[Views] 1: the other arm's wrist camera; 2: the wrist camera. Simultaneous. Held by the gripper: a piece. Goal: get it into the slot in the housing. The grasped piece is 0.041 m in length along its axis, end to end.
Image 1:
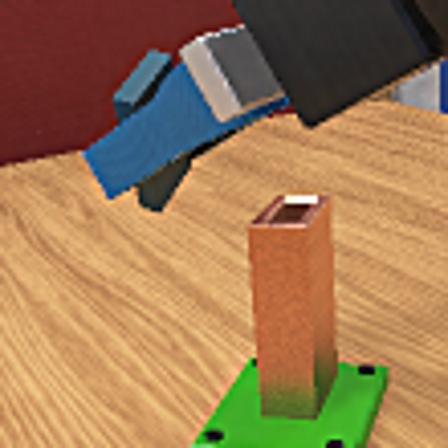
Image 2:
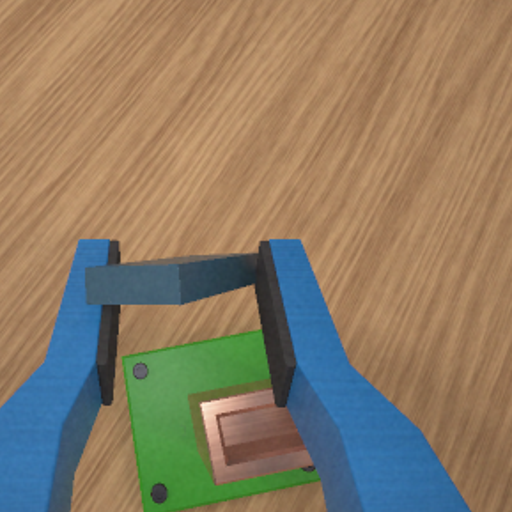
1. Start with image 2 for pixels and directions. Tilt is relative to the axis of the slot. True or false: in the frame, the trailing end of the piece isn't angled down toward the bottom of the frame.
False
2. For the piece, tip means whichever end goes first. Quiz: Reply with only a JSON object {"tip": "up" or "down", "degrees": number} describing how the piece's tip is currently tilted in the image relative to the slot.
{"tip": "up", "degrees": 13}
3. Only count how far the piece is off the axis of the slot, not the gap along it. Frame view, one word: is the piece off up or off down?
up
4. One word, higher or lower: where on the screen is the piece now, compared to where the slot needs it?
higher
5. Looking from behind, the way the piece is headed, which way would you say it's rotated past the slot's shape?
Clockwise.
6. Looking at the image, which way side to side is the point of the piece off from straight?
Right
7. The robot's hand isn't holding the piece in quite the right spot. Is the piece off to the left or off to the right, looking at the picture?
It's off to the left.
